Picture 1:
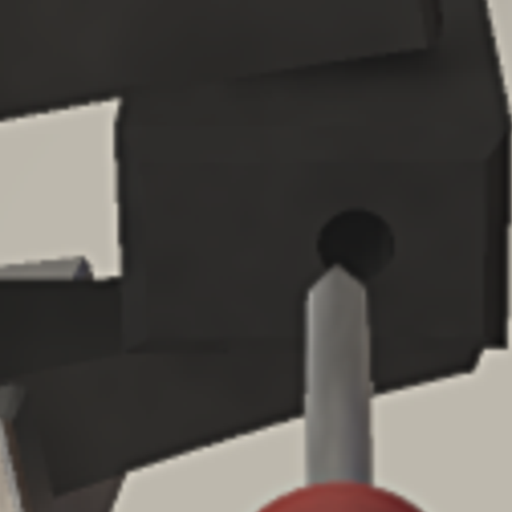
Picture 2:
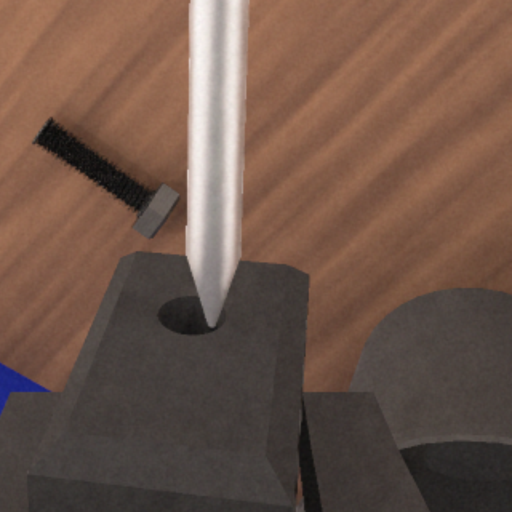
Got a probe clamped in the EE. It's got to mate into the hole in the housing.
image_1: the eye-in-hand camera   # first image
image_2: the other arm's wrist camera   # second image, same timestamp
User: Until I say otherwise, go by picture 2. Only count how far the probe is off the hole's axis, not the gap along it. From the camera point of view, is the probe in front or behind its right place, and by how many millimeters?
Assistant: In front, 1.3 mm

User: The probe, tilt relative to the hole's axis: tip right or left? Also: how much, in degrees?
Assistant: 0°
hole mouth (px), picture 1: [356, 245]
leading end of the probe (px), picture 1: [337, 269]
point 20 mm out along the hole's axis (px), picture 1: [359, 381]
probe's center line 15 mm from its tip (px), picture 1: [338, 370]
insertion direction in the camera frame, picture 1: [-0.01, -0.41, 0.91]
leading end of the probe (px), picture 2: [211, 324]
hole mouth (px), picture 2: [192, 315]
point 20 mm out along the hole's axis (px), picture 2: [196, 32]
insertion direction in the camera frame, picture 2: [-0.01, 0.95, 0.31]
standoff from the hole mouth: 0.1 mm
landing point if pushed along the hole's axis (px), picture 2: [211, 326]
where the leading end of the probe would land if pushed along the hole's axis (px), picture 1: [337, 268]
